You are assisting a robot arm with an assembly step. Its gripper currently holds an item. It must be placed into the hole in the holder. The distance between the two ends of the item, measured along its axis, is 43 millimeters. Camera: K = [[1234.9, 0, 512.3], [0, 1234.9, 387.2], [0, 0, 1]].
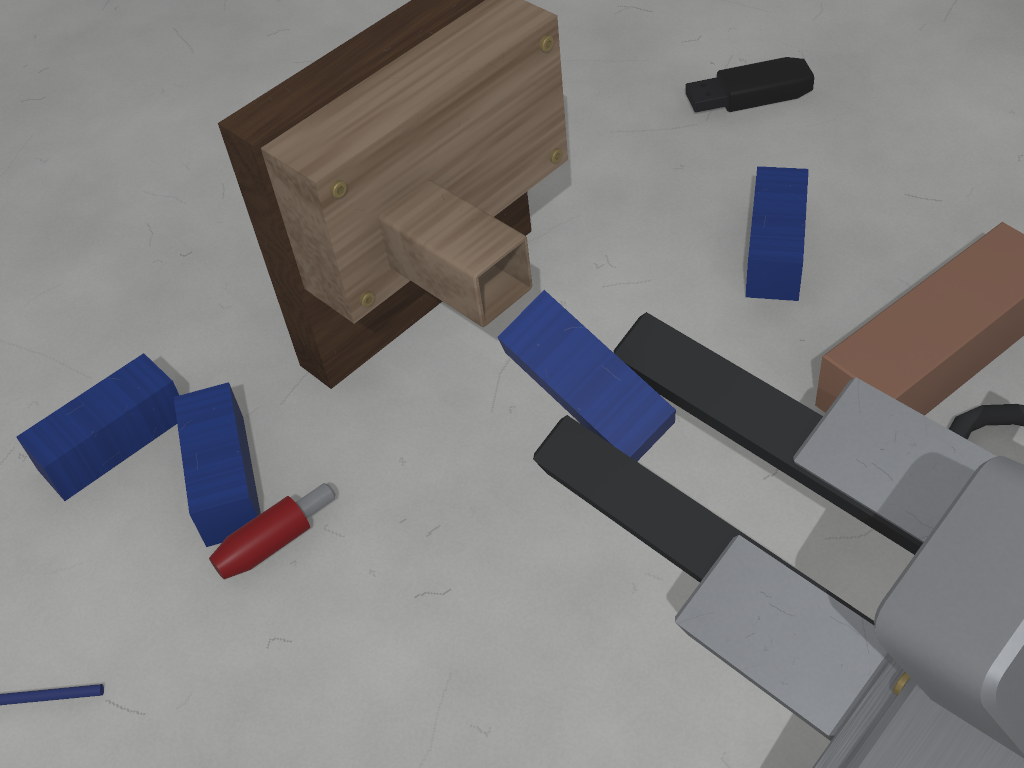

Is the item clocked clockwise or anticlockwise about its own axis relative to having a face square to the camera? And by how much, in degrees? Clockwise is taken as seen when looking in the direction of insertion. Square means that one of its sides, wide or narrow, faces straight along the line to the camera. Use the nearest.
7° clockwise

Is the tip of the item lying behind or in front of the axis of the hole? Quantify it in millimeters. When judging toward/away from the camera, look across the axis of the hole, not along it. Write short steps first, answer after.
Tip at (524, 322), hole at (504, 282)
Gap along the axis ≈ 11.4 mm
Pushed straight in, it lands at (491, 301)
Its miss has a component of 1.5 px toward the viewer
Scale that way ≈ 2.16 px/mm
Offset = 1.5 / 2.16 = 0.7 mm
Answer: 0.7 mm in front

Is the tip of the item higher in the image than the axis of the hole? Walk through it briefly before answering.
Tip at (524, 322), hole at (504, 282)
Gap along the axis ≈ 11.4 mm
Pushed straight in, it lands at (491, 301)
Its miss has a component of 22.8 px toward the bottom of the picture
Scale that way ≈ 3.98 px/mm
Offset = 22.8 / 3.98 = 5.7 mm
Answer: No

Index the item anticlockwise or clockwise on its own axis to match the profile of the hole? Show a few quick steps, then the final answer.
Across its tip, its midline runs from (501, 345) to (547, 298)
Matched to the hole, that would run from (501, 340) to (546, 303)
So it's rolled about 21° anticlockwise
Answer: Clockwise

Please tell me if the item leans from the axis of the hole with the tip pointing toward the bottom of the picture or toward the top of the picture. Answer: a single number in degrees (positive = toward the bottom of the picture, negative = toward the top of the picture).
-10

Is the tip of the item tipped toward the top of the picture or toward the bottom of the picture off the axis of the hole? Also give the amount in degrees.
10° up

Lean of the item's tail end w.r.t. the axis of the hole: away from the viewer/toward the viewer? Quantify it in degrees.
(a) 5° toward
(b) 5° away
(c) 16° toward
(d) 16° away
d

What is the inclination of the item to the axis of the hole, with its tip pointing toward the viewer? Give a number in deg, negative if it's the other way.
16

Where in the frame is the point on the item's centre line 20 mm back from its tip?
(582, 376)

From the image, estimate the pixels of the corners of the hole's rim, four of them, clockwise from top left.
(478, 277), (524, 240), (530, 287), (485, 324)

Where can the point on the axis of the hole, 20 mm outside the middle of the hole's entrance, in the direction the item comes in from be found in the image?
(563, 319)

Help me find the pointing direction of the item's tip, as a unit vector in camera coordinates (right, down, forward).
[-0.71, -0.67, 0.23]

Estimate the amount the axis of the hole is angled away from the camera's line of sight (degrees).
57

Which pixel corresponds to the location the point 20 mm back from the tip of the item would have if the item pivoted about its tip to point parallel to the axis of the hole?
(584, 360)
